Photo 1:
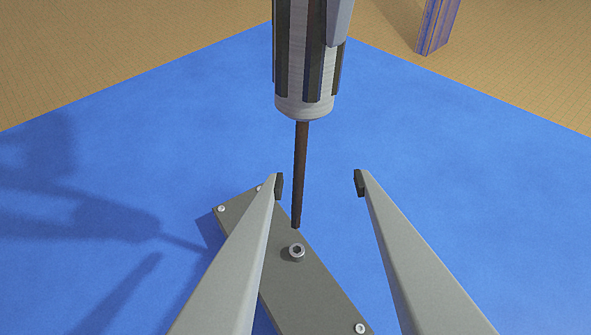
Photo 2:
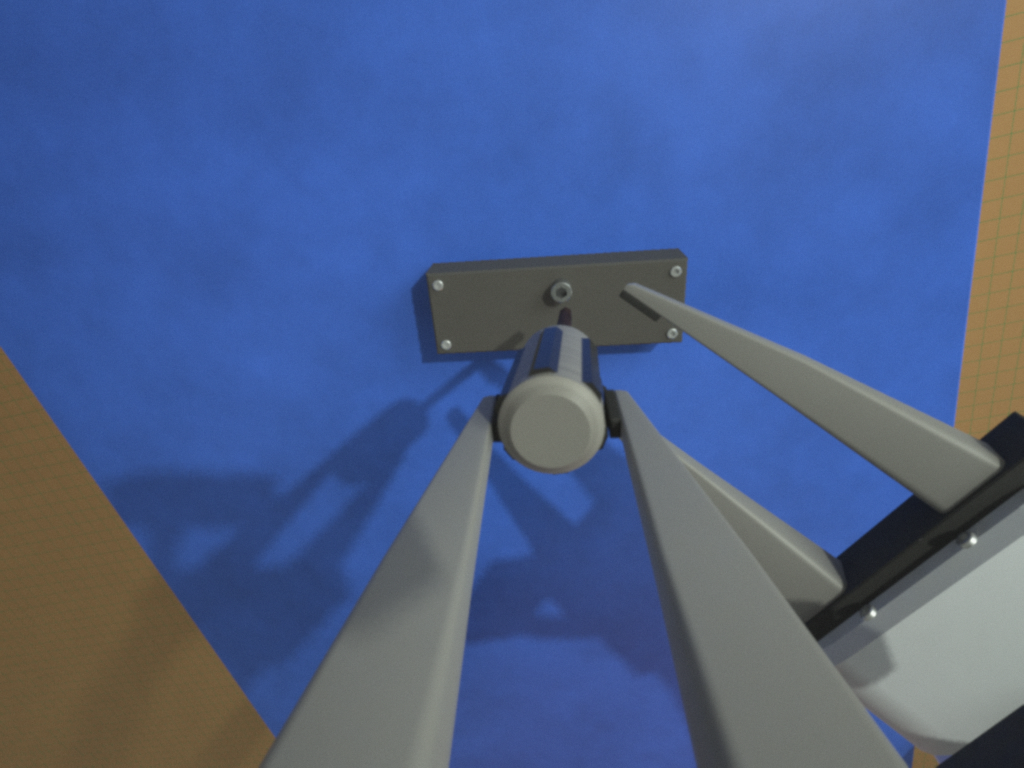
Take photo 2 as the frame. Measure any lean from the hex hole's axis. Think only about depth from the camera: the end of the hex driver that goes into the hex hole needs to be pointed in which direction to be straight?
Toward the camera

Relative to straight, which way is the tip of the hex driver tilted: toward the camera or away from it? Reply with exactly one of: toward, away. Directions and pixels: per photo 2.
away

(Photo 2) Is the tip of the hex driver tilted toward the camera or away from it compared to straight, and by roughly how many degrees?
Away from the camera, 8°

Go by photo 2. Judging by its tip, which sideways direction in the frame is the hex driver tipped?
Right

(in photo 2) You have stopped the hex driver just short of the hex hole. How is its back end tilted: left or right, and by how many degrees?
Left, 3°

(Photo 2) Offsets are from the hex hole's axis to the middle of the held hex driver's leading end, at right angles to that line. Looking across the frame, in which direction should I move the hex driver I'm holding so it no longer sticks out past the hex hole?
To the left.

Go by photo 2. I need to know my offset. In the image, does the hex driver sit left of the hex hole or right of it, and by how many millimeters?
Right of it, 0.9 mm
